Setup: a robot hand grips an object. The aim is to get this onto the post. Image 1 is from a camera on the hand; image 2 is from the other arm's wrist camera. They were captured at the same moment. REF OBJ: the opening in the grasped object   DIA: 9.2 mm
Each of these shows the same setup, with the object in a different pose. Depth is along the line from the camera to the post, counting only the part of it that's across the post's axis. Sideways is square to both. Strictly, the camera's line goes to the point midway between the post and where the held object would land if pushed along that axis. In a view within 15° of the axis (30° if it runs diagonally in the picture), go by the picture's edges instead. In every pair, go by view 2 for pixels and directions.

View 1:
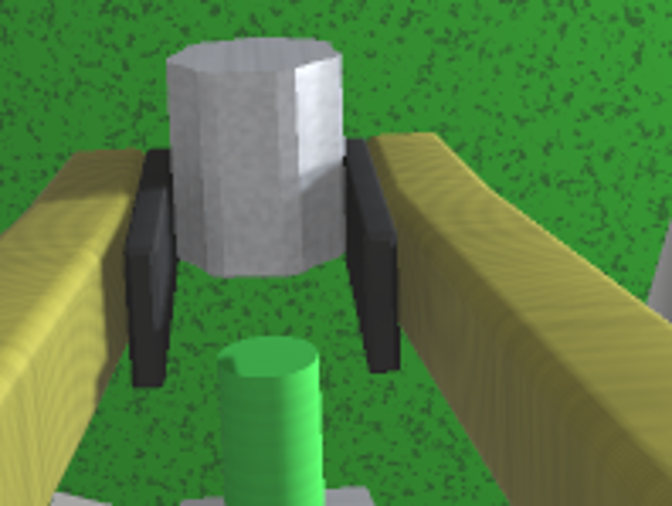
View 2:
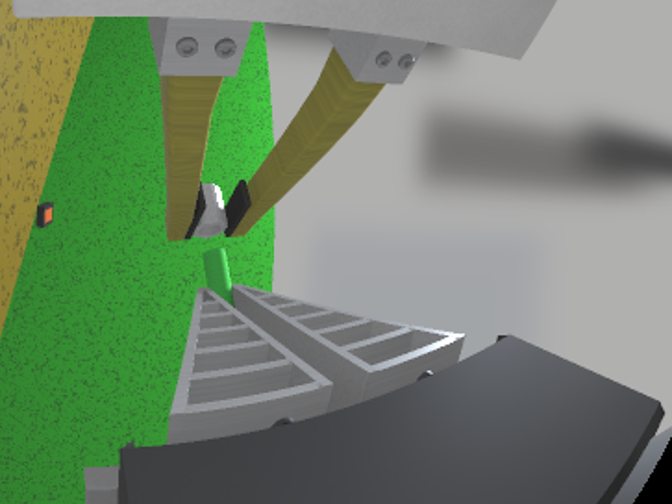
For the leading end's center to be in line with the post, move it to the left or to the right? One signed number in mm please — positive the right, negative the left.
0.0
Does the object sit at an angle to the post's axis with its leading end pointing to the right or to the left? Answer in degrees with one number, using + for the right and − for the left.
0
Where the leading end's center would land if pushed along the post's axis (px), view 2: (213, 253)

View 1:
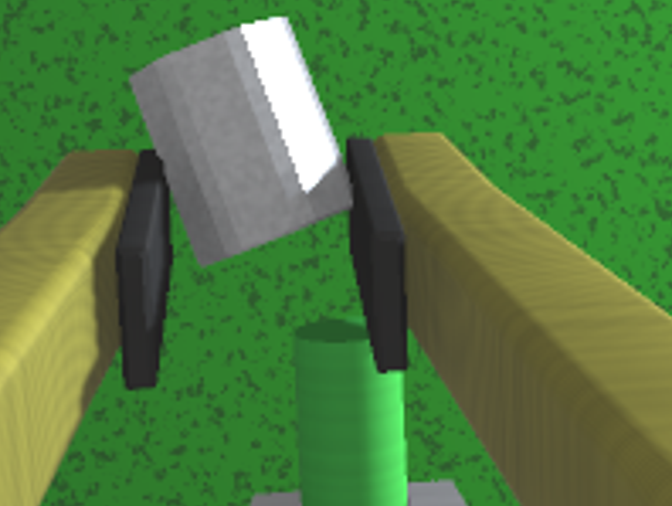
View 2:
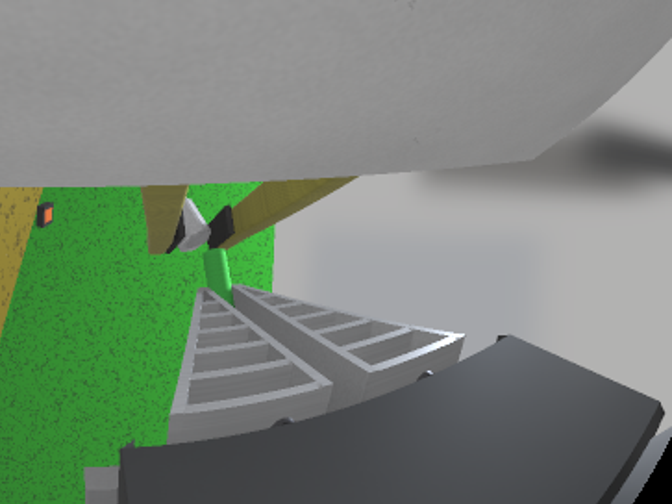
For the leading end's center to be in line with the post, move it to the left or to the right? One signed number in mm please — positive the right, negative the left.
6.2
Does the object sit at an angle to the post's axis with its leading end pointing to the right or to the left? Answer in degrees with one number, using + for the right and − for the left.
20
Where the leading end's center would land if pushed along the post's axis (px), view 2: (198, 258)

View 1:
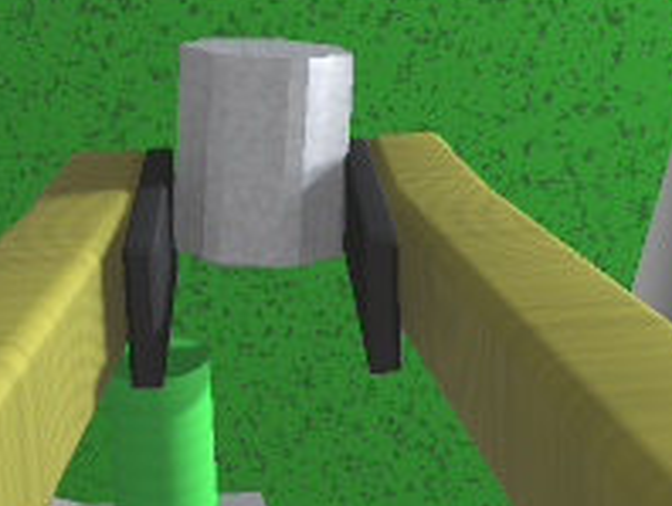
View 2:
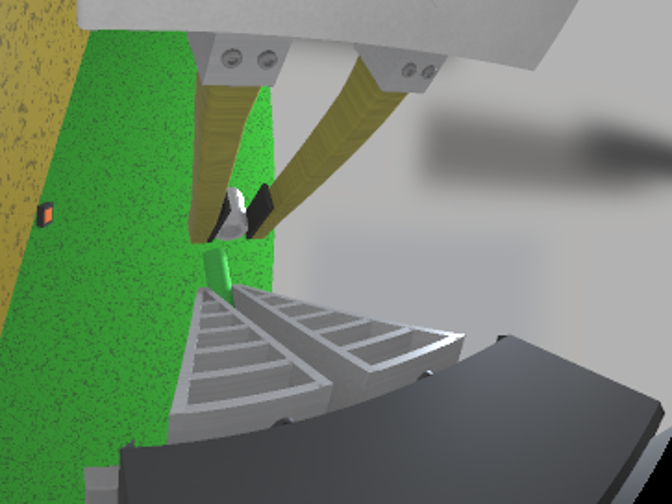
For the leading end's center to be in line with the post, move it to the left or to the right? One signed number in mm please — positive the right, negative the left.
-8.0
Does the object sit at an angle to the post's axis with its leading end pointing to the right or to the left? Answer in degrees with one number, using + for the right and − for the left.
-3
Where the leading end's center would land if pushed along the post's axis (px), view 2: (234, 252)

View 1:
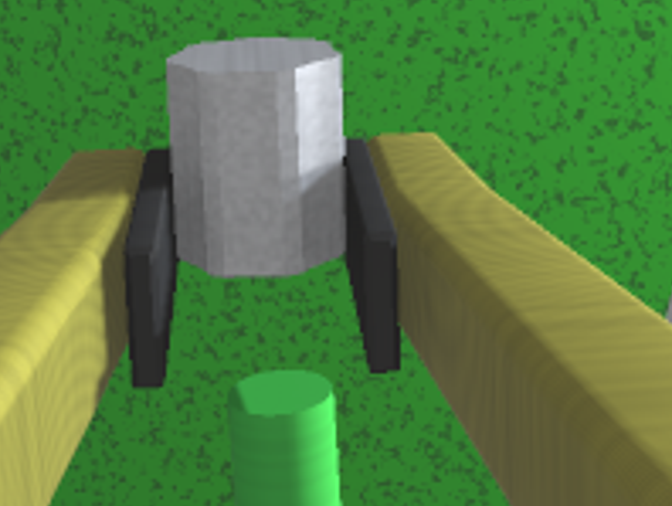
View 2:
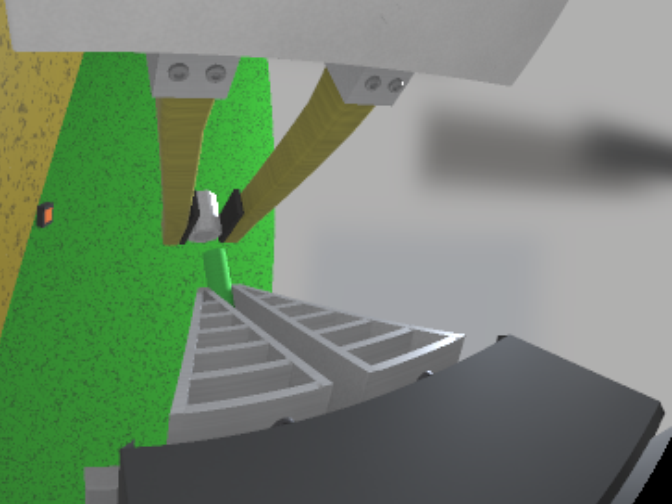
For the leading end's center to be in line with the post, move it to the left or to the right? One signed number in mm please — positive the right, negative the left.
2.6
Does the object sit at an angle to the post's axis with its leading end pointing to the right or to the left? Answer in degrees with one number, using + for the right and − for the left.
-2
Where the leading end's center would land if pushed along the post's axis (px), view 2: (208, 259)
